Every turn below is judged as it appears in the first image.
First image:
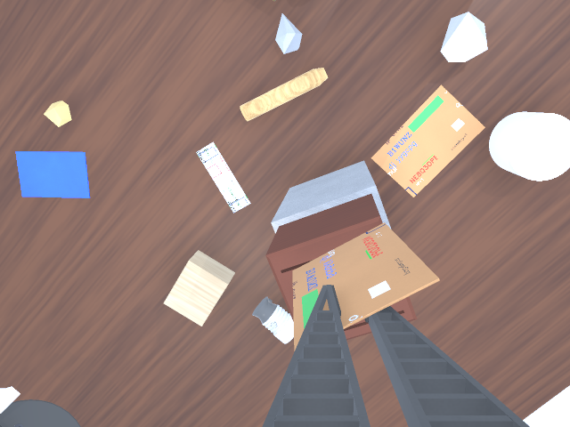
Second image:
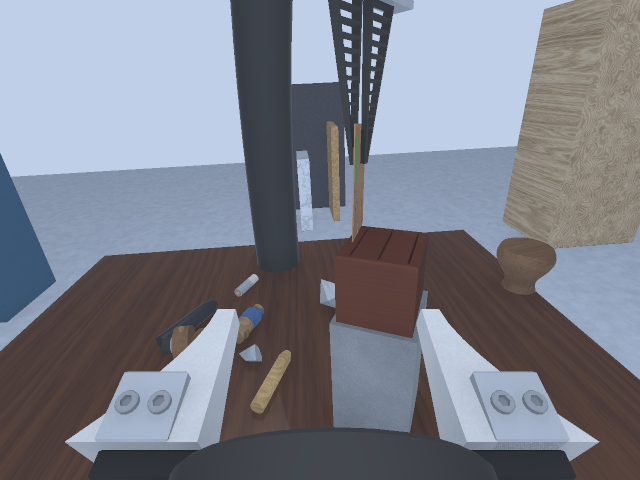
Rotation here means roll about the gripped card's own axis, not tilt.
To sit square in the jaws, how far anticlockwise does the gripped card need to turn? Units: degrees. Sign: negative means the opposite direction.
-29
